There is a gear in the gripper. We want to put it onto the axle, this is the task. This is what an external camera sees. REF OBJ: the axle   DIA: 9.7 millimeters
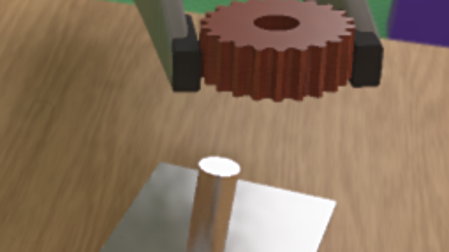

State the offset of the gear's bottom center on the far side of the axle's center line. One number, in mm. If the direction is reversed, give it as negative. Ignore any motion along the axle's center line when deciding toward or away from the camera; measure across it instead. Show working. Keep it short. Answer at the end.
Bottom at [273, 72], axle at [219, 166]
Gap along the axis ≈ 31.0 mm
Pushed straight on, it lands at [250, 191]
Its miss has a component of 19.7 px towards the camera
Scale that way ≈ 1.74 px/mm
Offset = 19.7 / 1.74 = 11.3 mm
=> -11.3

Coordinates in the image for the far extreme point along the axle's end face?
[221, 158]

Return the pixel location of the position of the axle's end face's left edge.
[199, 163]

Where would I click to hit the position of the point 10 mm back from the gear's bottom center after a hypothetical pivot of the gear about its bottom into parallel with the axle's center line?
[281, 31]
